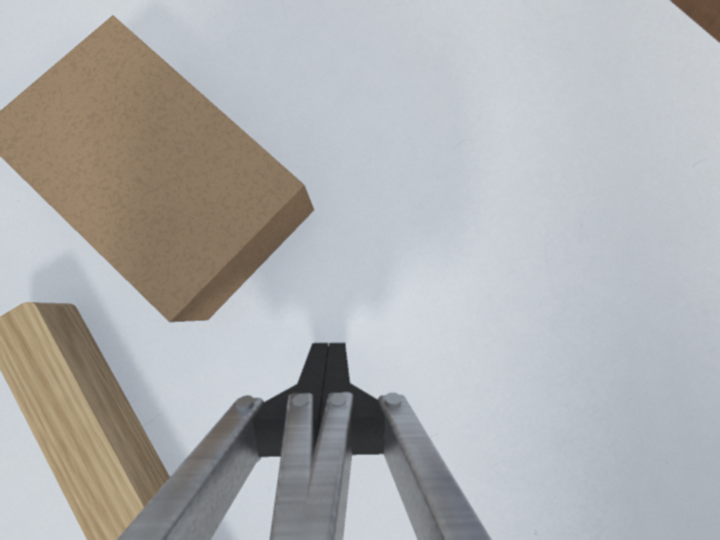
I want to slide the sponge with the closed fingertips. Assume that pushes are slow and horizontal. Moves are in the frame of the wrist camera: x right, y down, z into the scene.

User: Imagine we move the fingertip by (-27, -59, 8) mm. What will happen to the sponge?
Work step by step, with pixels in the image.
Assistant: The push goes from (329, 358) to (264, 207).
In the image, it goes mostly up.
The center of mass is at (162, 175). Projected to the push's height, it's at (168, 179).
The push's line passes right of the center of mass.
Pushing up, right of the center of mass, turns it counterclockwise.
Answer: It slides, and turns counterclockwise by about 10° (seen from above).
